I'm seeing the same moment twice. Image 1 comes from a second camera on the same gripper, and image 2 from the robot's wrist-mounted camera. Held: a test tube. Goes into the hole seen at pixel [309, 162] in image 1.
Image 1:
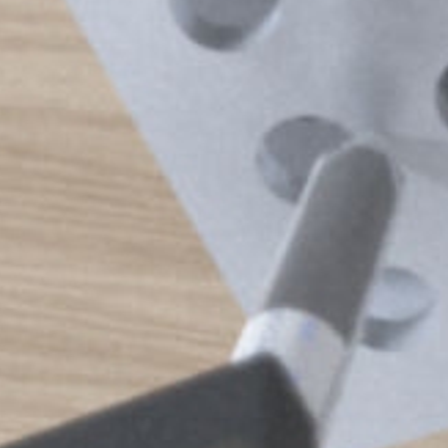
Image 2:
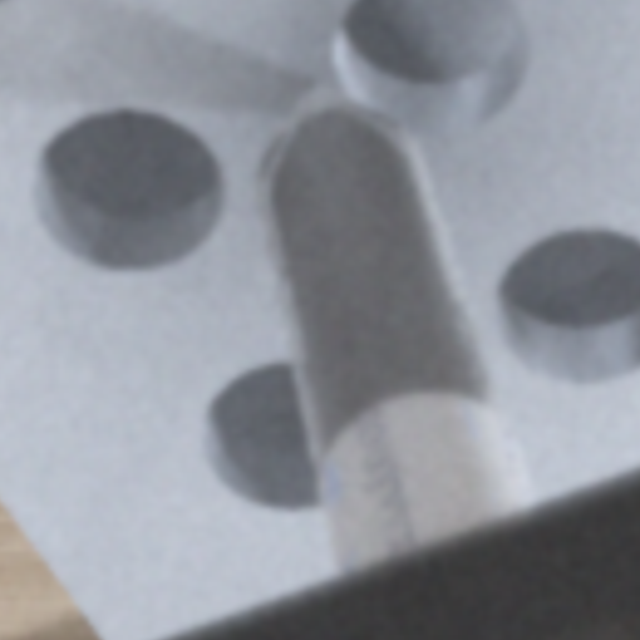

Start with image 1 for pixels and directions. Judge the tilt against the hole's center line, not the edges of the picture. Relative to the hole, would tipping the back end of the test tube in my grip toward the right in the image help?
Yes

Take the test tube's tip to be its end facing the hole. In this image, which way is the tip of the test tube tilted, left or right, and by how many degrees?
Right, 9 degrees

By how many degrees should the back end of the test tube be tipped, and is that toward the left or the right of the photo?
9°, toward the right.

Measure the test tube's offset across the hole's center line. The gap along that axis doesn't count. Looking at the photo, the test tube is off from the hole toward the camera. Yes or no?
Yes

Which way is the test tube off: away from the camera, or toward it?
toward

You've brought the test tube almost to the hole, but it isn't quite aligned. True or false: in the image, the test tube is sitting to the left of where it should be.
False

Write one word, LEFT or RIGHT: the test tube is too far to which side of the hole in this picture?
RIGHT
